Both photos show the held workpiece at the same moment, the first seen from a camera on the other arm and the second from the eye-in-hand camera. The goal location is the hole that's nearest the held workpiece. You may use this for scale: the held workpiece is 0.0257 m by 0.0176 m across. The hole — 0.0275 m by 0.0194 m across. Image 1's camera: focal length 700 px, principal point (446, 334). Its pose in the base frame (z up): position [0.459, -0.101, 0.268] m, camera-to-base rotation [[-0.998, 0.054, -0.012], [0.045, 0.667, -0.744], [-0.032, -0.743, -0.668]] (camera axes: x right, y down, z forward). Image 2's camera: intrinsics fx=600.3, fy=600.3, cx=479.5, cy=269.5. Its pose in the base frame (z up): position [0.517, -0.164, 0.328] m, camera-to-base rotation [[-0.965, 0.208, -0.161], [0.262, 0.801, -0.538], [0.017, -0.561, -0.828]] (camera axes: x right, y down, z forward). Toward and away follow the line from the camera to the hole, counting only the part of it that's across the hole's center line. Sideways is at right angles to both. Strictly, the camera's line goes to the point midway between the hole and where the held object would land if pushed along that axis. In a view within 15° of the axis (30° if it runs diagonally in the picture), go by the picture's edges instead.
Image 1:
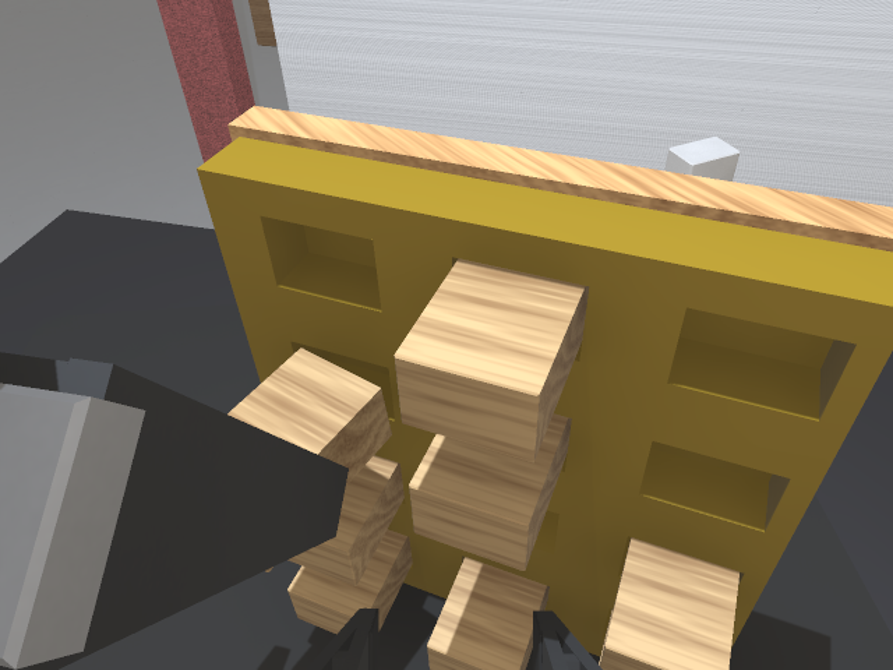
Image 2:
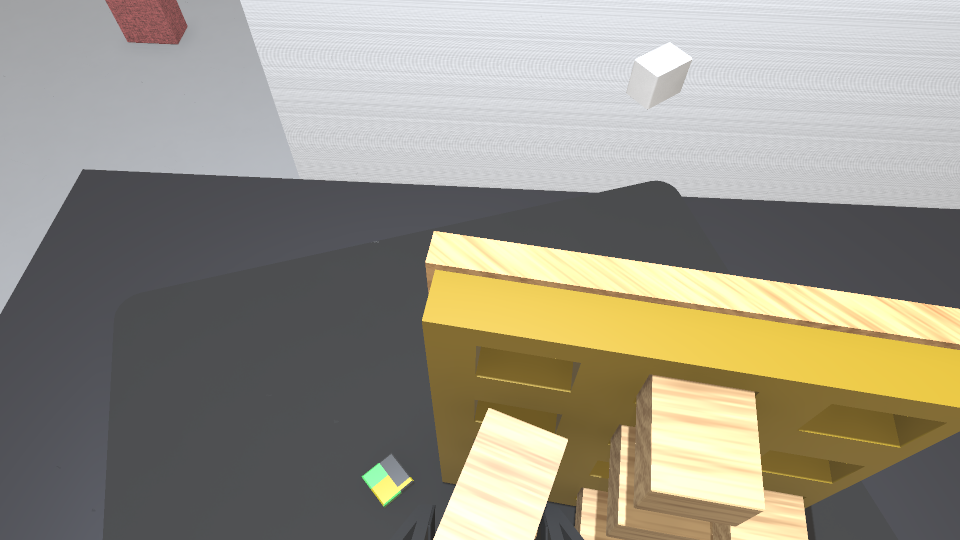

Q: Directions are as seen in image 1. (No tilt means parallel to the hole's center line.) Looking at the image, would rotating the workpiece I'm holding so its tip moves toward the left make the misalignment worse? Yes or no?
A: No
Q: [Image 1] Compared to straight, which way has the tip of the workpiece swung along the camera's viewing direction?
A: Toward the camera
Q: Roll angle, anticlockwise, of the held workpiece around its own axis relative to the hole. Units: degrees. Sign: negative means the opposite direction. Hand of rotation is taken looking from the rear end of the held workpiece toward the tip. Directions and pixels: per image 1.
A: 2
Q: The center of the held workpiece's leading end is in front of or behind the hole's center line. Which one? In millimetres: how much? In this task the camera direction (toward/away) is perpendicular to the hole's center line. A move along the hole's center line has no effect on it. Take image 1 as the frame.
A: In front, 4.2 mm
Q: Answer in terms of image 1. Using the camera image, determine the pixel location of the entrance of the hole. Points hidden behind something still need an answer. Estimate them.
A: (343, 381)
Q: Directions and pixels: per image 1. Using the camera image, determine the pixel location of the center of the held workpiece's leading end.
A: (347, 390)
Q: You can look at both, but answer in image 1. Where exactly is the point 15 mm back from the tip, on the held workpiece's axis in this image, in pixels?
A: (305, 432)
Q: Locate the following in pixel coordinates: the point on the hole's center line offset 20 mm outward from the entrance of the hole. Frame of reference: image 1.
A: (302, 438)
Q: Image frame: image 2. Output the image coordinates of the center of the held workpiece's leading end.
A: (527, 430)
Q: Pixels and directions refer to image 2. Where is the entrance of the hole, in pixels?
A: (516, 418)
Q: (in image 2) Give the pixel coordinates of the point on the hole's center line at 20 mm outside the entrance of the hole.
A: (507, 480)
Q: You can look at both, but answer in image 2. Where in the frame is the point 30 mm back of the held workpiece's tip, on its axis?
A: (491, 525)
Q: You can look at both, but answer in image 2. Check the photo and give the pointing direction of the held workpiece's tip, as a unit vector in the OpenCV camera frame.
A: [0.39, -0.80, 0.46]
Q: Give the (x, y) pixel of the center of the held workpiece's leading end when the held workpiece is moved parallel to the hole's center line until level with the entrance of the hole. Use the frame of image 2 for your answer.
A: (528, 417)
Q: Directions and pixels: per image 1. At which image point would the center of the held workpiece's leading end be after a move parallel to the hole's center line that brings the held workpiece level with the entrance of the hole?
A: (355, 378)
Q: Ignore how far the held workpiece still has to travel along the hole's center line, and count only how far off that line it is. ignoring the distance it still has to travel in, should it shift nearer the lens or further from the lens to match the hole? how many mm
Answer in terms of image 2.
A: further from the lens, 2.5 mm
